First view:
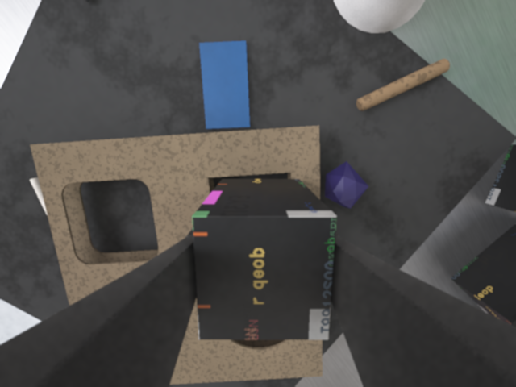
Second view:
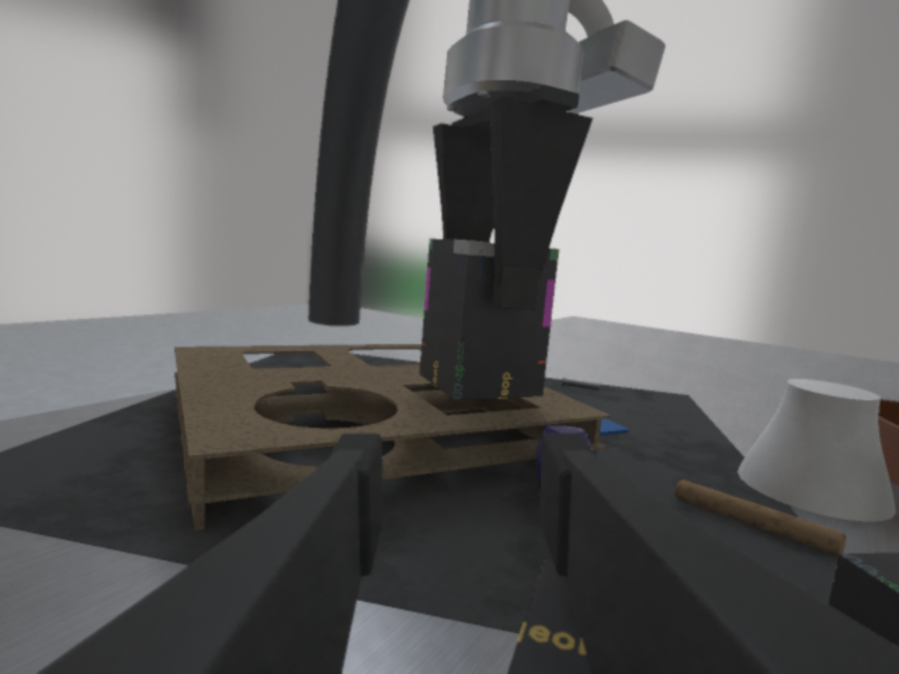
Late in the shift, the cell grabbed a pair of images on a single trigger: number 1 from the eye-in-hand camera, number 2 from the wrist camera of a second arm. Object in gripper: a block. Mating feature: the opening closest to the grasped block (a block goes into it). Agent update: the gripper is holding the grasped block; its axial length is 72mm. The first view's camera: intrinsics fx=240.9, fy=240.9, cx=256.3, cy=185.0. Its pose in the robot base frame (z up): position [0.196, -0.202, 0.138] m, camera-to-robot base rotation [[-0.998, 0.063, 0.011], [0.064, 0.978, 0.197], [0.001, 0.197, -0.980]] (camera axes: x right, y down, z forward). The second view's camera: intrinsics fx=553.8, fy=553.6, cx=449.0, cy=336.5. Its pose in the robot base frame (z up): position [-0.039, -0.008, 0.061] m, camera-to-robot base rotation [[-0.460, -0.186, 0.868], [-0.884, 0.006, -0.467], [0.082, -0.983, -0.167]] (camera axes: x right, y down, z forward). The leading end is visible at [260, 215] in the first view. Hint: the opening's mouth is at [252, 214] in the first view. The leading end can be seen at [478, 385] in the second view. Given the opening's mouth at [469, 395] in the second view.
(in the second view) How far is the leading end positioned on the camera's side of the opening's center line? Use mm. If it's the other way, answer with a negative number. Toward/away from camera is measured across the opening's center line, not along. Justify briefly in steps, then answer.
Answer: The second view: leading end at [478, 385], opening at [469, 395]
The first view: leading end at [260, 215], opening at [252, 214]
Let g be the gap along the axis, d the offset away from the second view's camera, and s the offset to the right in the second view
s ≈ 4.2 mm
In the second view it looks 5.8 mm out along the axis: 0.96 g + 0.27 d = 5.8
In the first view it looks 5.3 mm across the axis (right is positive): -0.91 d + 0.41 s = 5.3
Solving: g = 7.1 mm, d = -3.9 mm
Answer: 3.9
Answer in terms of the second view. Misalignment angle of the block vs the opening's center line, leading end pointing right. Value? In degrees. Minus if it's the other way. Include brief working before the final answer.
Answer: Leading end at [478, 385]
50 mm back along its center line: [487, 288]
If it were straight, that would be at [487, 288]
The difference has a component of 0.0 px left
At about 2.02 px/mm, that's 0.0 / 2.02 = 0.0 mm
Its tail end leans asin(0.0 / 50) = 0° that way
Answer: 0
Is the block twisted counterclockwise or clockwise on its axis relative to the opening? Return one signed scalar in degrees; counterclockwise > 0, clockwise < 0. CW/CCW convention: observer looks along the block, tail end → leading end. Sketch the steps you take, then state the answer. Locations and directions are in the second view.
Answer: Across its leading end, its midline runs from [435, 386] to [518, 384]
Matched to the opening, that would run from [437, 387] to [516, 383]
So it's rolled about 4° clockwise
Answer: -4
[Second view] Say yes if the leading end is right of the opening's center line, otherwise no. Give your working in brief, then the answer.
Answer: Leading end at [478, 385], opening at [469, 395]
Gap along the axis ≈ 7.1 mm
Pushed straight in, it lands at [477, 398]
Its miss has a component of 8.1 px right
Scale that way ≈ 1.93 px/mm
Offset = 8.1 / 1.93 = 4.2 mm
Answer: Yes
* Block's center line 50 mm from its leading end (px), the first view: [262, 251]
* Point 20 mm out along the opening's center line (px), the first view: [251, 225]
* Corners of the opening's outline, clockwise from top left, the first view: [208, 177], [291, 172], [293, 249], [216, 254]
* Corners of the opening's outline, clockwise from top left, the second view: [401, 384], [486, 380], [542, 407], [447, 415]
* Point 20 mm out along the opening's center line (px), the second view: [472, 358]
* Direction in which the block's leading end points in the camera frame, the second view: [-0.08, 0.98, 0.17]
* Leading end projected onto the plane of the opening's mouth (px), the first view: [260, 211]
